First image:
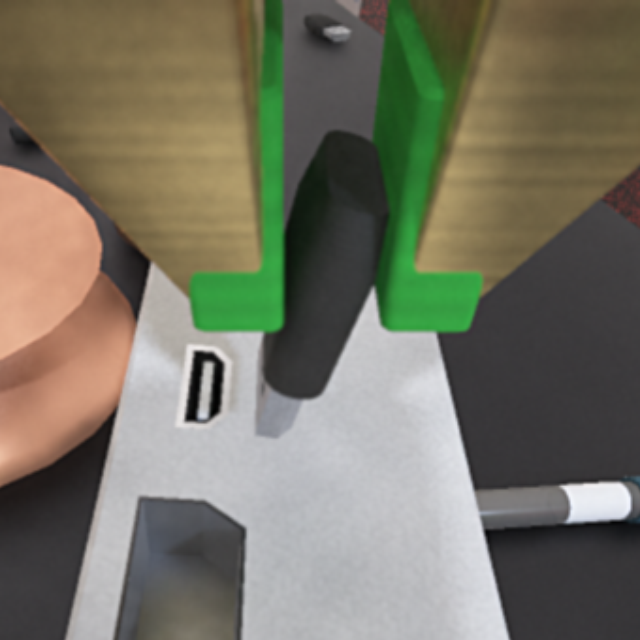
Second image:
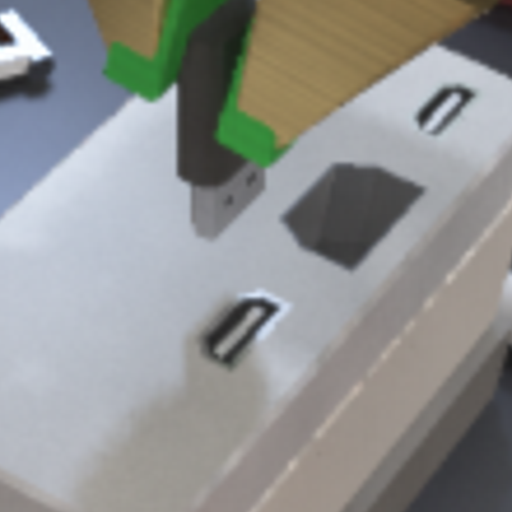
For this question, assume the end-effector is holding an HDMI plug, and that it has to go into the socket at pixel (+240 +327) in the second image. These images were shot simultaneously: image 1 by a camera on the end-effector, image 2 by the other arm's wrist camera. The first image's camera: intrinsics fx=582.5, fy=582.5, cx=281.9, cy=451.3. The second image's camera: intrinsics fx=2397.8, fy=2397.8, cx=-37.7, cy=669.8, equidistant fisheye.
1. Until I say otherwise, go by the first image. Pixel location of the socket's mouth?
(206, 385)
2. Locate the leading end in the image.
(273, 395)
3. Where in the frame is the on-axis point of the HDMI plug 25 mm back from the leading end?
(339, 217)
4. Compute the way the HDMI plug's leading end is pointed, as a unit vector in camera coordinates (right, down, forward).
[-0.25, 0.58, 0.77]
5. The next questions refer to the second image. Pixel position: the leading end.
(224, 211)
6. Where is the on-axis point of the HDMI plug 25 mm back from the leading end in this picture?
(227, 49)
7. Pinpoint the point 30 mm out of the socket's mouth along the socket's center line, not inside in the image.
(274, 147)
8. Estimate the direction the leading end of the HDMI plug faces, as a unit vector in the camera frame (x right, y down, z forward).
[0.05, 0.70, 0.71]
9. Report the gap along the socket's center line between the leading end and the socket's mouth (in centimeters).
0.90 cm
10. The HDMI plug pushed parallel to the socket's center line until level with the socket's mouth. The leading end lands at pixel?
(215, 262)
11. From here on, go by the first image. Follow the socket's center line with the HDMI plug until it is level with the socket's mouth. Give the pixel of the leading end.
(266, 440)
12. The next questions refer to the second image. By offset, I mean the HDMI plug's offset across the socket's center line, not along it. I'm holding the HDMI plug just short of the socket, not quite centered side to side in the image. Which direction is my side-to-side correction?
Rightward.
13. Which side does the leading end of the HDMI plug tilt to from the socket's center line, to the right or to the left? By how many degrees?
right, 7.4 degrees
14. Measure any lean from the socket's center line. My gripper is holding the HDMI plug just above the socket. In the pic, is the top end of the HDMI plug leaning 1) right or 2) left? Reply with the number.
2
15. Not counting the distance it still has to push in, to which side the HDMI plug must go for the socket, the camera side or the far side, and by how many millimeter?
To the camera side, 12.1 mm.
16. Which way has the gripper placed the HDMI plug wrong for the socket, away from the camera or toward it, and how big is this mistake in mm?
Away from the camera, 12.1 mm.
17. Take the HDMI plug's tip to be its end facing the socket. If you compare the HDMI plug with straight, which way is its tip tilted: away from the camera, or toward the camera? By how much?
Toward the camera, 3.3 degrees
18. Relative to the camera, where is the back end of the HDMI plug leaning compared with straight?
Away from the camera
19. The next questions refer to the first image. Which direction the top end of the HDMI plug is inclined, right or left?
It is inclined to the right.
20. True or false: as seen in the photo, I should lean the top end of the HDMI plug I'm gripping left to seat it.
True
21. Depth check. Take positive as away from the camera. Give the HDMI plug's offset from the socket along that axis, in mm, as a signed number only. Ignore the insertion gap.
-9.2
